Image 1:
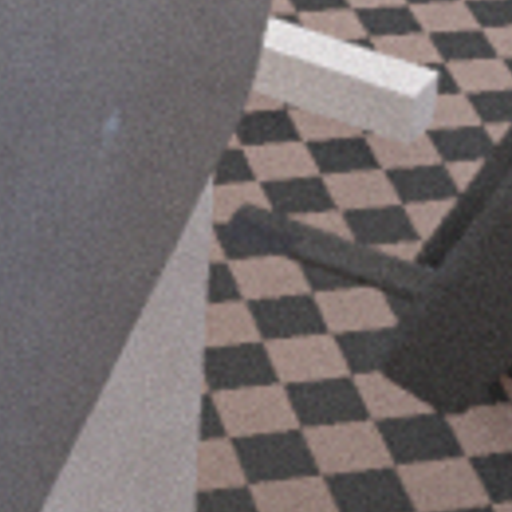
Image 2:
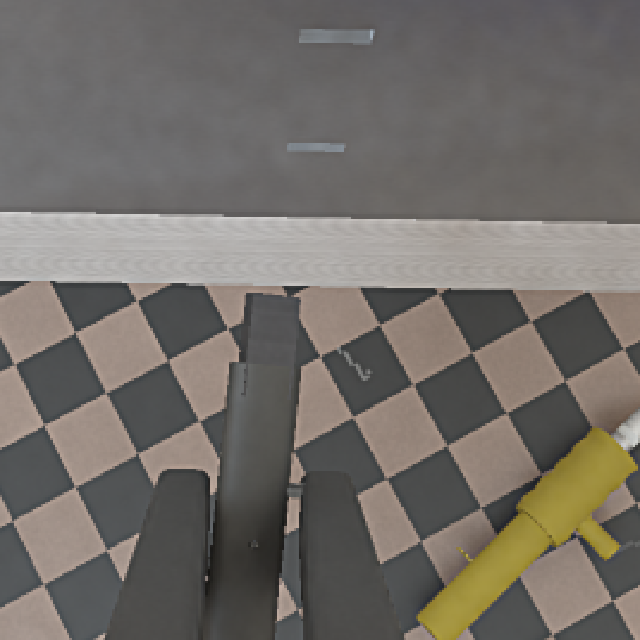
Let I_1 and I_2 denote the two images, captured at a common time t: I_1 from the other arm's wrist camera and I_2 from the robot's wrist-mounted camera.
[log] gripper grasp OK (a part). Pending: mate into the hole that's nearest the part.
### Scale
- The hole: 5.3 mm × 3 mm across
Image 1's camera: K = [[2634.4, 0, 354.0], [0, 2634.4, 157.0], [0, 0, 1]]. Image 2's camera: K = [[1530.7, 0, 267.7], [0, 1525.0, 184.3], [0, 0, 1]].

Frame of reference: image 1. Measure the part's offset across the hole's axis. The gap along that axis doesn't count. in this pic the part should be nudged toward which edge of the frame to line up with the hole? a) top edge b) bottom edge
a
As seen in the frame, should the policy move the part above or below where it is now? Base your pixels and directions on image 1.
Above
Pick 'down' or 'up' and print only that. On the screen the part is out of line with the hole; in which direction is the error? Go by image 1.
down
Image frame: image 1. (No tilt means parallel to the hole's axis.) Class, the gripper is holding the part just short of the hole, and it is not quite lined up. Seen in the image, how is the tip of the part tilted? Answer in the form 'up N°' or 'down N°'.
up 9°
